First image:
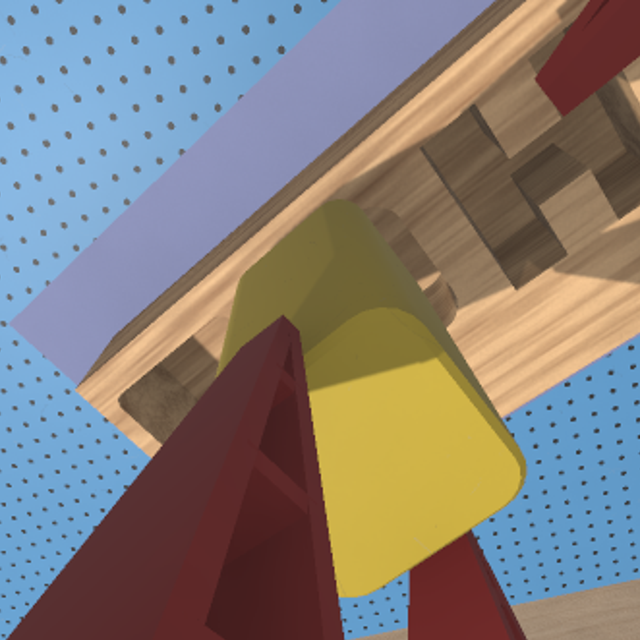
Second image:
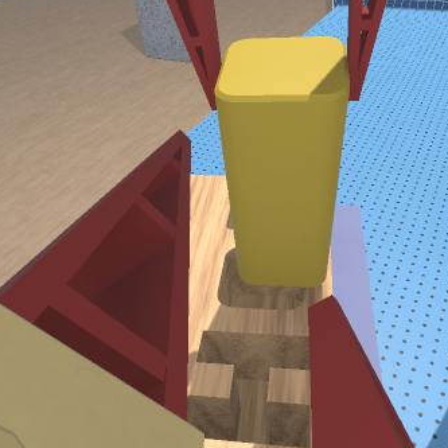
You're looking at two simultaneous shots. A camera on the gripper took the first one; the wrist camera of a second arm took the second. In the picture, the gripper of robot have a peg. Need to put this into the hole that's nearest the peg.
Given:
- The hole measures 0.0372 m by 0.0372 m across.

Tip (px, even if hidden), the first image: (331, 298)
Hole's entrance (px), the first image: (367, 301)
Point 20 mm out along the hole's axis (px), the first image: (368, 332)
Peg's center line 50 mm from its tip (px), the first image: (347, 380)
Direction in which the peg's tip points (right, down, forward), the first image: [-0.06, -0.50, 0.87]
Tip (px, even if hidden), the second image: (283, 253)
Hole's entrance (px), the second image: (262, 275)
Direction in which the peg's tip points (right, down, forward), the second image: [0.08, 0.64, 0.76]
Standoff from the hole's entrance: 10.2 mm
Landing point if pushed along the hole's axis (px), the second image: (283, 270)
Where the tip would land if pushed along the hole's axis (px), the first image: (332, 283)
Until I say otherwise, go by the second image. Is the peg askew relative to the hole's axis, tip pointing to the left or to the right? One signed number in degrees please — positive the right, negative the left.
0
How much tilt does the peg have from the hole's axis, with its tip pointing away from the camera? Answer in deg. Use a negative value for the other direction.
6
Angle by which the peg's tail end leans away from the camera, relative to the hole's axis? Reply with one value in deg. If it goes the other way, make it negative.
-6
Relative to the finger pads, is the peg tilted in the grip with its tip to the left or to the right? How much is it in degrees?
Left, 3°
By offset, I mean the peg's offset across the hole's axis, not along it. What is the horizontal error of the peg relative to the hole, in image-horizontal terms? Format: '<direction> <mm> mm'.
right 9.3 mm
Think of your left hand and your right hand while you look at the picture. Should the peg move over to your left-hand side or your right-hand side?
It should move over to the left-hand side.
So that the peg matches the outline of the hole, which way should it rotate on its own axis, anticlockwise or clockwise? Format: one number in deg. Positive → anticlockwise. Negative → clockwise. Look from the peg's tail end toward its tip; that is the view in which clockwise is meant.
0
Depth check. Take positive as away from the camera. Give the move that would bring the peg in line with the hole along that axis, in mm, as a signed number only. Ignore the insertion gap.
-3.1
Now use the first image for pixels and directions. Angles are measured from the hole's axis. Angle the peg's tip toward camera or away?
toward
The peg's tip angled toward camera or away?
away
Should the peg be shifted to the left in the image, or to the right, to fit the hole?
It should be shifted to the right.
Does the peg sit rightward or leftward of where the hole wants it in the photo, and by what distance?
Leftward, 8.6 mm
